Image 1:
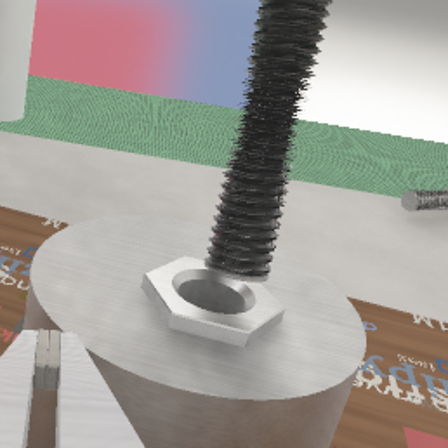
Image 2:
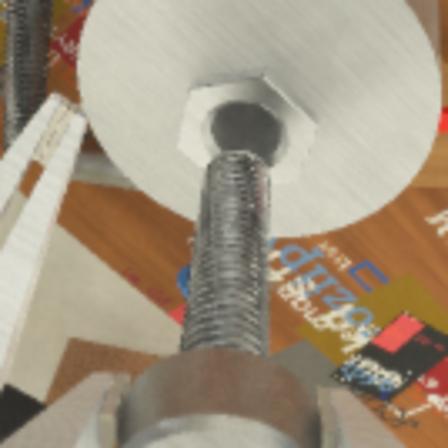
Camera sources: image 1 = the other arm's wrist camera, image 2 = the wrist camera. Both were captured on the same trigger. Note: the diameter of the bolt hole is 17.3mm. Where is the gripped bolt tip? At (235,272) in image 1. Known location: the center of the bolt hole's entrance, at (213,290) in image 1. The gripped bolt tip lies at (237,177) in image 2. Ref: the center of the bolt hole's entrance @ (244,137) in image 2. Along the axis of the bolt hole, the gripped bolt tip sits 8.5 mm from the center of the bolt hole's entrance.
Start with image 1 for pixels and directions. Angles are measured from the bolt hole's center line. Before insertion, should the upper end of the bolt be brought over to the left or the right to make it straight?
right
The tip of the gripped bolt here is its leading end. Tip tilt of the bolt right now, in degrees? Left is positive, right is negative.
-2.2°
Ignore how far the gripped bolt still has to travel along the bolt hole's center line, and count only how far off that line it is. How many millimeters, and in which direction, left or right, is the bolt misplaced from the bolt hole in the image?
4.0 mm, right
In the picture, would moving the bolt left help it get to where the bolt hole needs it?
Yes
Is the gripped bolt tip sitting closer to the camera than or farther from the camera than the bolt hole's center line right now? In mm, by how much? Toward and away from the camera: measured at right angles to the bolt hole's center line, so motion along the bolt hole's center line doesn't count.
Closer, 4.0 mm
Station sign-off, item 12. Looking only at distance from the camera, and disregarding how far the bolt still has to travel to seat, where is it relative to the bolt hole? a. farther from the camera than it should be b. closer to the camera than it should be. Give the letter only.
b
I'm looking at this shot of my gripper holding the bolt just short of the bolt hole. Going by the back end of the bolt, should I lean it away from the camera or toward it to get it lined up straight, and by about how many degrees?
Toward the camera, 12.8°
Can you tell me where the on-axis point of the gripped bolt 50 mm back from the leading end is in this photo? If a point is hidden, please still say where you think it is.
(281,61)
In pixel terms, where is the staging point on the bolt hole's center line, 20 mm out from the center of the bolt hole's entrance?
(231,218)
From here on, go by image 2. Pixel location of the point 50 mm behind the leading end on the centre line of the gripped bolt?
(227,306)
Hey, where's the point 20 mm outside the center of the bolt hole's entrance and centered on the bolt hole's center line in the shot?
(229,190)
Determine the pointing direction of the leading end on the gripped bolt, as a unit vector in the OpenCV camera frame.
[0.00, -0.51, 0.86]
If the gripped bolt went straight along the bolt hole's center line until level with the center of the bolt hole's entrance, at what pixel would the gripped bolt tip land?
(243,156)
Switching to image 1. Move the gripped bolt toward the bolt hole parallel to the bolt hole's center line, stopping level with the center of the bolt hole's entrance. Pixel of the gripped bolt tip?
(227,302)
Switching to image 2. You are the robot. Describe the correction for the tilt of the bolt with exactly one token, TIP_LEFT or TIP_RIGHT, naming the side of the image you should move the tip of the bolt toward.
TIP_RIGHT
